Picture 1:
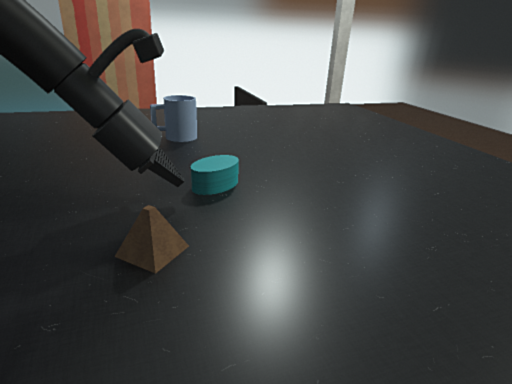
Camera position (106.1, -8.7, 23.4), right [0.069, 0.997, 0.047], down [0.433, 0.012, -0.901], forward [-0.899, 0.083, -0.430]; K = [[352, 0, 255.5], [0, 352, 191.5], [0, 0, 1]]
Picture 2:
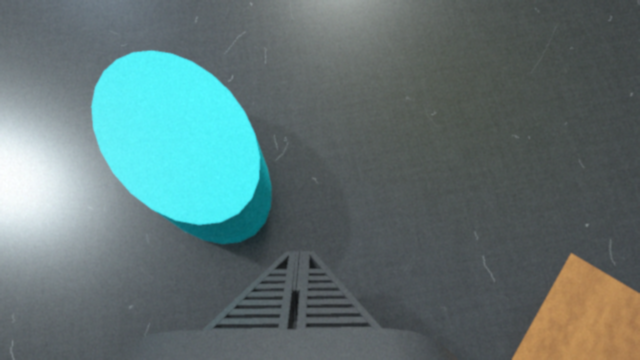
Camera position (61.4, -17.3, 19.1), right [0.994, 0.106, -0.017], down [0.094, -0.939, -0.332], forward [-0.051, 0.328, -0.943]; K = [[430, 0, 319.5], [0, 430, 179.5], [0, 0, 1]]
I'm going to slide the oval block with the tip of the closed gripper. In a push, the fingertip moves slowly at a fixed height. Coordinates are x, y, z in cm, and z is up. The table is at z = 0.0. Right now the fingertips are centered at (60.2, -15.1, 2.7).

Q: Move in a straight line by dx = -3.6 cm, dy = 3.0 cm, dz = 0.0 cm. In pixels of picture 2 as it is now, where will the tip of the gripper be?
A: (221, 183)

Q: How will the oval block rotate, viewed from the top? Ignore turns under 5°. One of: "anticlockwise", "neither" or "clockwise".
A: neither
